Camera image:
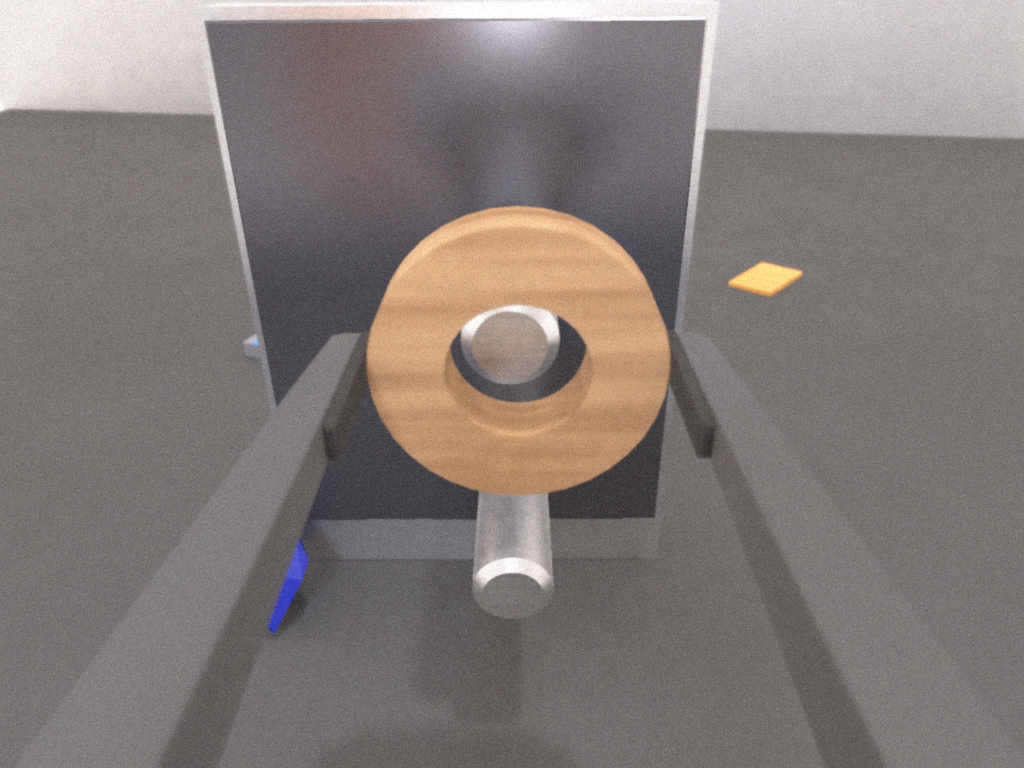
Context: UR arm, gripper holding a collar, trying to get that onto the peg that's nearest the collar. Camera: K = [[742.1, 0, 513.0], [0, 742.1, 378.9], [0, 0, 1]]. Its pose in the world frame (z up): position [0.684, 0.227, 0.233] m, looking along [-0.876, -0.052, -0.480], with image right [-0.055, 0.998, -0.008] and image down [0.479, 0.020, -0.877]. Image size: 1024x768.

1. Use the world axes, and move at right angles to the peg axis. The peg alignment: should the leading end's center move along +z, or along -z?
-z

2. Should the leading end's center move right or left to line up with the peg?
Left

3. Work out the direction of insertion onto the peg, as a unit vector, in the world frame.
[-1.00, -0.05, 0.00]

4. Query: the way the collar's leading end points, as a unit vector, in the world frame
[-1.00, -0.05, 0.00]

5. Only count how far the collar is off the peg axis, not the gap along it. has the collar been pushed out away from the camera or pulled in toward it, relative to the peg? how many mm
pulled in toward the camera, 5 mm

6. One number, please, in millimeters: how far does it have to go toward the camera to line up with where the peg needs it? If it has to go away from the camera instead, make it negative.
-5 mm

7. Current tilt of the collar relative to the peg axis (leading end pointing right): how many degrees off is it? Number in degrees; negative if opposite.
0
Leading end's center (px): (518, 343)
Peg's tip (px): (510, 346)
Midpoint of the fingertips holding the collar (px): (518, 345)
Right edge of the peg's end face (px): (548, 346)
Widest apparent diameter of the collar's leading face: 279 px
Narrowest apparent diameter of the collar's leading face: 251 px
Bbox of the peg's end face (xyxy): [472, 311, 547, 379]
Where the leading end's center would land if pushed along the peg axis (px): (518, 318)
